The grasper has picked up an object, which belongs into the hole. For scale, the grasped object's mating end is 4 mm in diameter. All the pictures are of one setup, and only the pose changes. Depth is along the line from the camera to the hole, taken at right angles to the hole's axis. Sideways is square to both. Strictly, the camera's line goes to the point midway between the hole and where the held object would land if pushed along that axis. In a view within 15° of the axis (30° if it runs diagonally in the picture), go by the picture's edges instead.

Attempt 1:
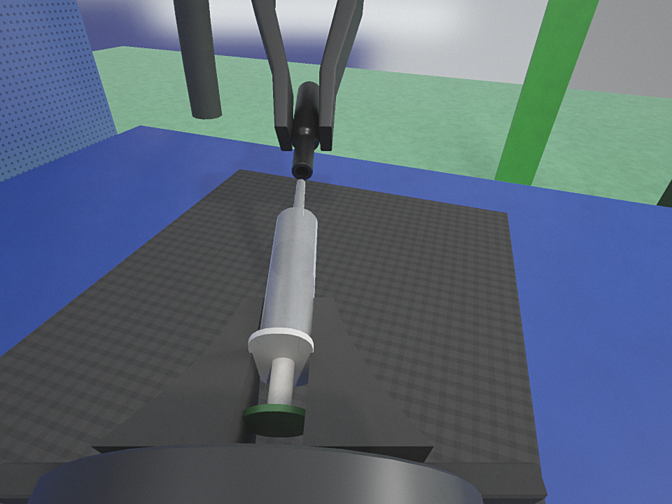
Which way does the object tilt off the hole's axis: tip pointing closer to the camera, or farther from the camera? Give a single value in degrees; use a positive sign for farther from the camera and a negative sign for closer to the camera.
0.0

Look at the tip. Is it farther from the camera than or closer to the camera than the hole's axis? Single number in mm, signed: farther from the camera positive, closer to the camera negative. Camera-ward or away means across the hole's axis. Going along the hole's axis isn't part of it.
0
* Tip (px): [301, 182]
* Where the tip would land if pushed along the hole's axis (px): [302, 172]

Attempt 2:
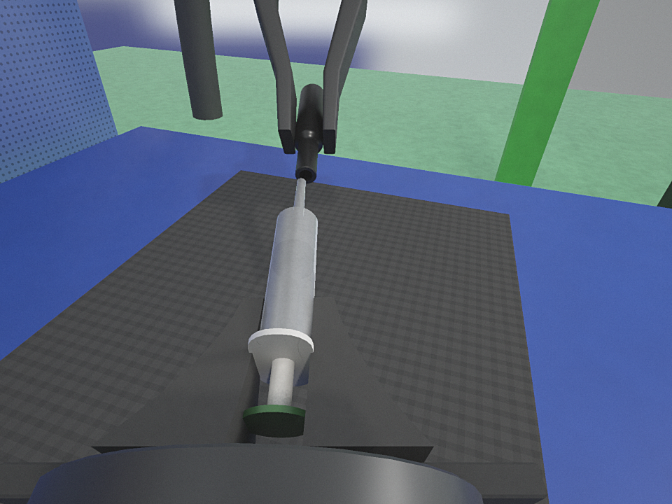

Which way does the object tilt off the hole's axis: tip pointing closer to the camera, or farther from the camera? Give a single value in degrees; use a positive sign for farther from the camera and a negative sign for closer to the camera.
-0.4

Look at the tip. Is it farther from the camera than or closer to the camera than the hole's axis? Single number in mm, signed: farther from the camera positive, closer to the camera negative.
-1
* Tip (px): [301, 181]
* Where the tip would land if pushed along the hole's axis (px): [302, 173]

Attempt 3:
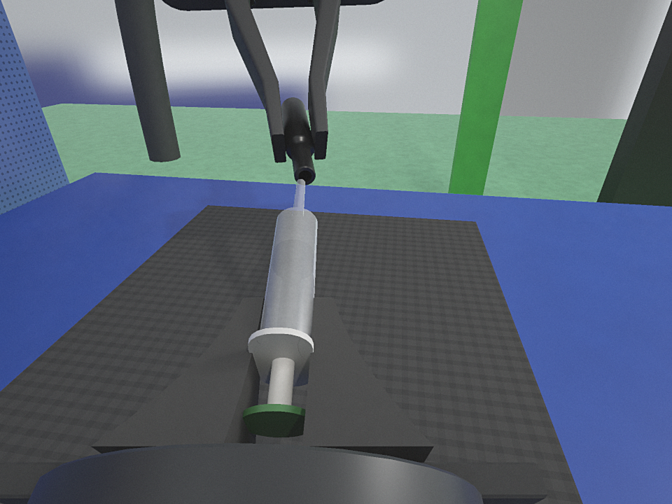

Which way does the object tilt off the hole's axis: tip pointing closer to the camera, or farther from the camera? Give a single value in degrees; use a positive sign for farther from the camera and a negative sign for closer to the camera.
-4.7
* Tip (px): [301, 182]
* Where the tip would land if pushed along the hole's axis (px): [300, 176]

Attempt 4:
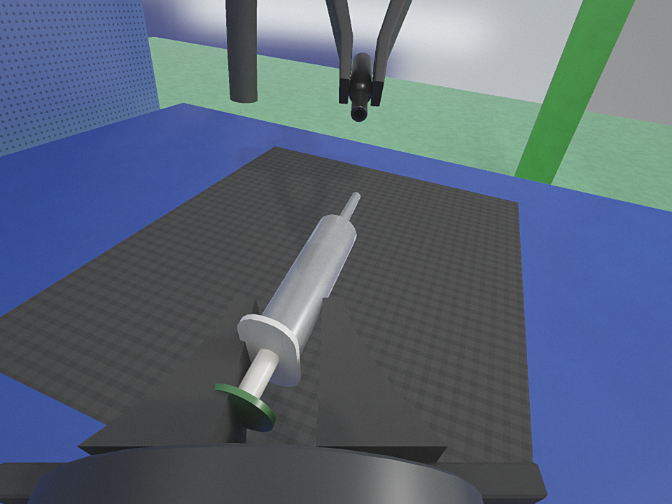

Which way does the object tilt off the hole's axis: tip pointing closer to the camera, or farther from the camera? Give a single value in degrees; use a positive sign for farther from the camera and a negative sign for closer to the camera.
3.1

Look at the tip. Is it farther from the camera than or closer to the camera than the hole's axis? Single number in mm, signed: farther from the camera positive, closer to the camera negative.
0
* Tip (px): [356, 195]
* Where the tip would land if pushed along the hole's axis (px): [360, 115]

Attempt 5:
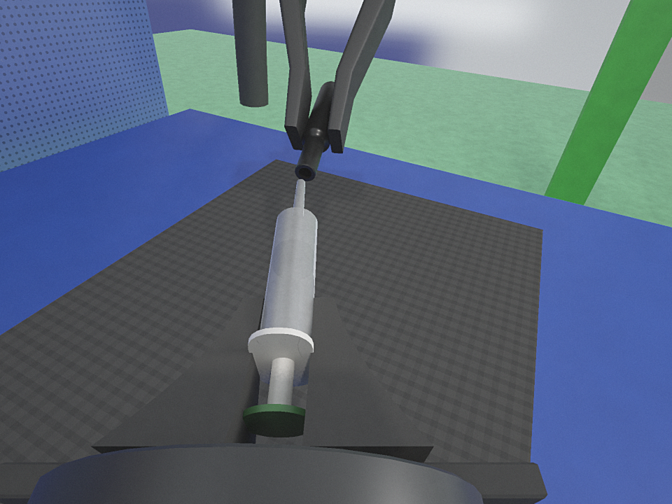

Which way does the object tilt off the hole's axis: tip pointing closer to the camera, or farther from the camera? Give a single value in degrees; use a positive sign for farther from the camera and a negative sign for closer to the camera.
3.6

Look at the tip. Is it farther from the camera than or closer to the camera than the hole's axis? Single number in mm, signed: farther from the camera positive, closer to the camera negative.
-1
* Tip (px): [301, 182]
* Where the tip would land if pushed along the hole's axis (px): [305, 171]

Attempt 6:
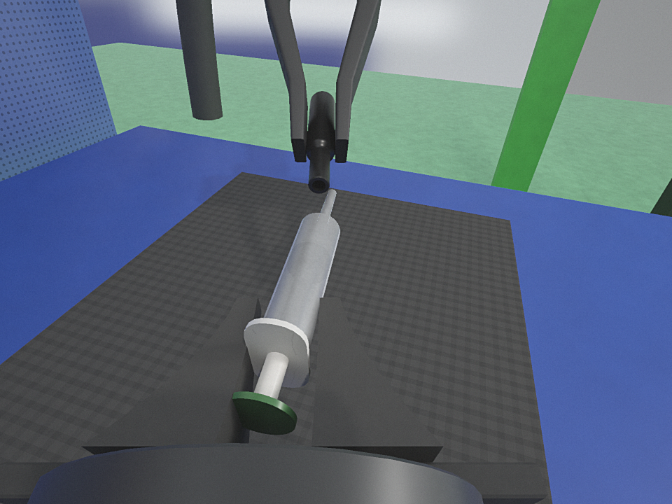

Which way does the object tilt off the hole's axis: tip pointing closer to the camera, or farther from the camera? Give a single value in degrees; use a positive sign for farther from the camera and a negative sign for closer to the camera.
4.0

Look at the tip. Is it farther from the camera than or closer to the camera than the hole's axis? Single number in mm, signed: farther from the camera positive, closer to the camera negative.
1
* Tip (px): [332, 192]
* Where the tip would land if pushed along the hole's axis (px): [332, 188]

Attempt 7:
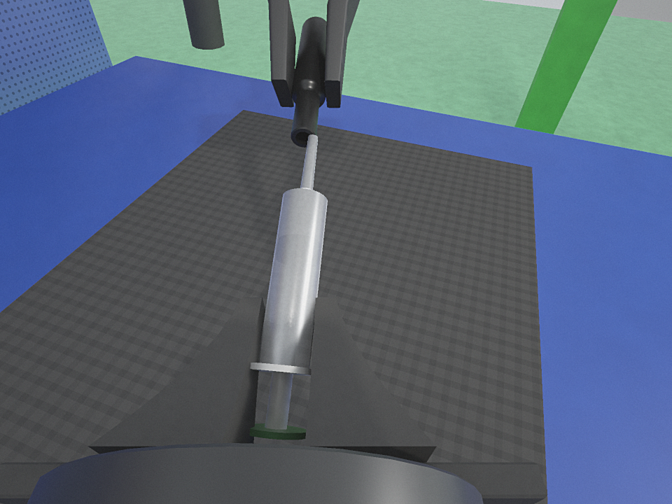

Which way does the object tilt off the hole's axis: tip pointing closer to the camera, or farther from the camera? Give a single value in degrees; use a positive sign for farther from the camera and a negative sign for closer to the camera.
-14.9

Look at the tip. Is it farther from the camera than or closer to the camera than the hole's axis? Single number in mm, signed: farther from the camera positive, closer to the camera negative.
-1
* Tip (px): [313, 137]
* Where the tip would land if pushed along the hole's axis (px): [313, 136]

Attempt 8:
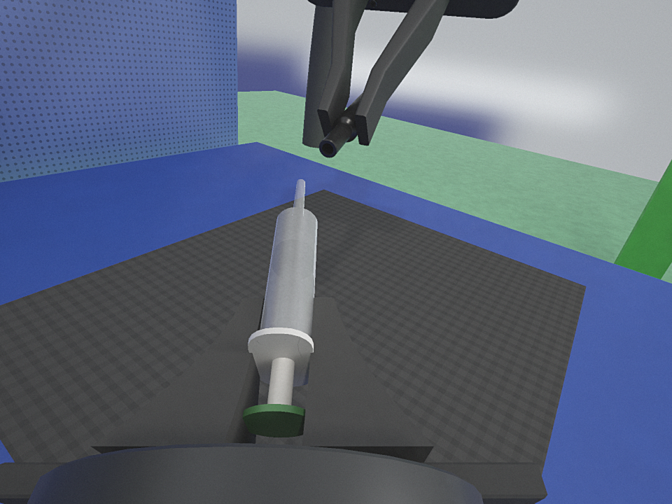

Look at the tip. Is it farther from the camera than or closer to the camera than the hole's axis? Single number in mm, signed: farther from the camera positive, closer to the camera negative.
2
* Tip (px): [301, 182]
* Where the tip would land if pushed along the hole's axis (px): [326, 153]
